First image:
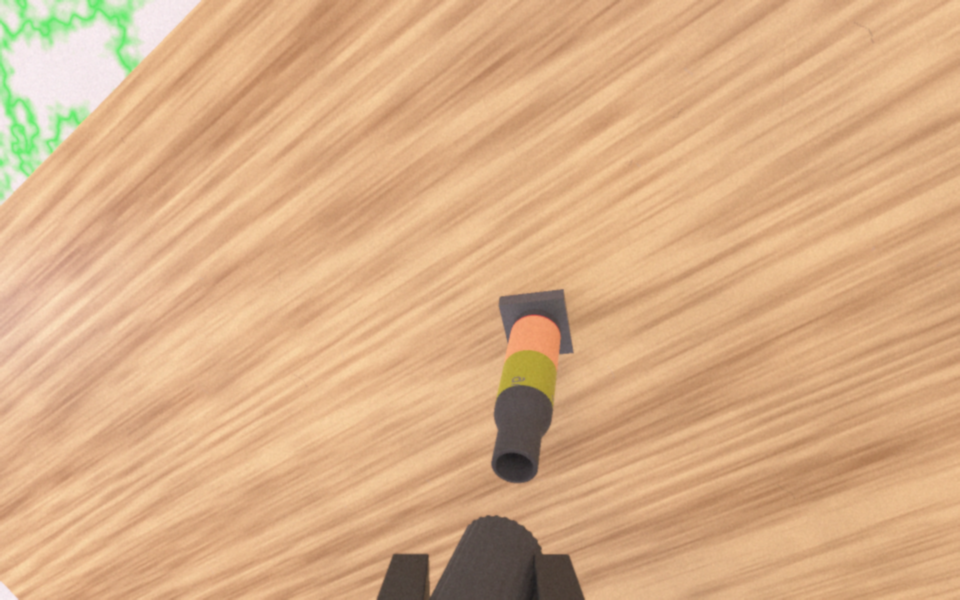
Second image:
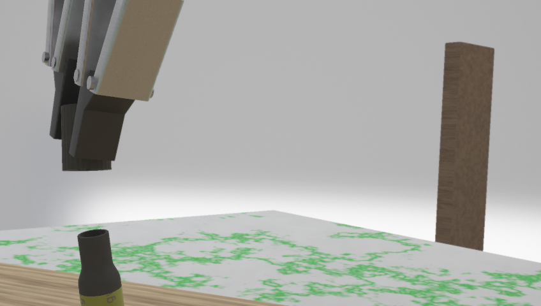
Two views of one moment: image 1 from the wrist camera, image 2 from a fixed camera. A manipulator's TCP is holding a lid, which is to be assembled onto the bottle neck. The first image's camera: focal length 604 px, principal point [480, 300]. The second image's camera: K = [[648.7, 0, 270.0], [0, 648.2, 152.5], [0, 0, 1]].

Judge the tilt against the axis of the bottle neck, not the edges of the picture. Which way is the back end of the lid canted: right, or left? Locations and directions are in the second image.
It's canted right.

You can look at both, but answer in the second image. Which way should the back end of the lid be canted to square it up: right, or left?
It should be canted left.

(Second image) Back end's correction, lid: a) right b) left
b

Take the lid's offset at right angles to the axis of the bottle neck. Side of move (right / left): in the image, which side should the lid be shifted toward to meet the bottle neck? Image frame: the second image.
Left

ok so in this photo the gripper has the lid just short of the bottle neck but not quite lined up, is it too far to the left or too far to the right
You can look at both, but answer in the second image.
too far to the right

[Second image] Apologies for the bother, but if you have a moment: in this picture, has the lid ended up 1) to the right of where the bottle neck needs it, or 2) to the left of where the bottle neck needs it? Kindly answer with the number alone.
1

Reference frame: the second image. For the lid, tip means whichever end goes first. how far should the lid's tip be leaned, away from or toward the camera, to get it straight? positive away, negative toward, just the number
+12°
